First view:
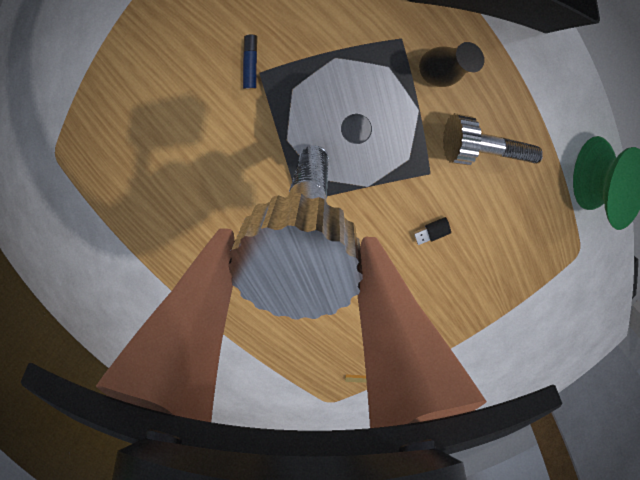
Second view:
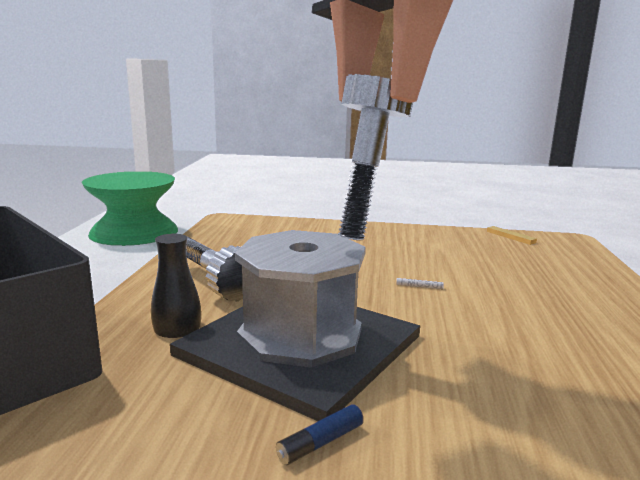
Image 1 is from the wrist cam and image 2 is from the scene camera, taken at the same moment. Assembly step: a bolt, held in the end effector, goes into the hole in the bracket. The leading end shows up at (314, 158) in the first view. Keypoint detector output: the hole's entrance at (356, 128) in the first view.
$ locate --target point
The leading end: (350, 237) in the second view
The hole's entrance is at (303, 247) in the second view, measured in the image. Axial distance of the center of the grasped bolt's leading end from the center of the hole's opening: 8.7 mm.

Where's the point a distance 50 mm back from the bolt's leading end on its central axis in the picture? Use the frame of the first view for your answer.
(305, 208)
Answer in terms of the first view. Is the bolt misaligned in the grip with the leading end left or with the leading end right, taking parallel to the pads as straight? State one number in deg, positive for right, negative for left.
4
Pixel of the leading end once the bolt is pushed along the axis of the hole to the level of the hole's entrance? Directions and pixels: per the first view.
(315, 155)
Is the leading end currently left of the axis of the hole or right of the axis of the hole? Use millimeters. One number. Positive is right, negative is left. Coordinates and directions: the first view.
-22.7
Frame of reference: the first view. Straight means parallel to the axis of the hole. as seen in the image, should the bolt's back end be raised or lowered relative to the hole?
it should be raised.
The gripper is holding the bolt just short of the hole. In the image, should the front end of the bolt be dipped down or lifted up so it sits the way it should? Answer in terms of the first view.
down
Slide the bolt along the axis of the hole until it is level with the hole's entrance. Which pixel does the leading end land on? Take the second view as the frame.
(350, 251)
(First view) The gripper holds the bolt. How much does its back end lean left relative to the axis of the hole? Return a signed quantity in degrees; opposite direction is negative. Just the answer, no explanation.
-1
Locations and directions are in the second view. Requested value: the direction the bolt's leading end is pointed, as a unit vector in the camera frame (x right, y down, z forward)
[-0.18, 0.97, 0.16]
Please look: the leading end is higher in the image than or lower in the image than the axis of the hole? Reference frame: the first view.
lower
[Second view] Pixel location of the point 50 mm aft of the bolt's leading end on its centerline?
(368, 150)
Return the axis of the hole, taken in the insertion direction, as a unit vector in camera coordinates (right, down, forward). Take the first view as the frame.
[0.06, -0.45, 0.89]
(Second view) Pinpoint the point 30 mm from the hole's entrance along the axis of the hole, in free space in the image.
(304, 197)
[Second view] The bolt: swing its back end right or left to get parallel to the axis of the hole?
left
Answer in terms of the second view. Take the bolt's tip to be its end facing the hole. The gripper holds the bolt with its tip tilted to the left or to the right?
The tip is tilted to the left.
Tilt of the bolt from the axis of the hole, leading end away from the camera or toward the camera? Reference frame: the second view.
toward
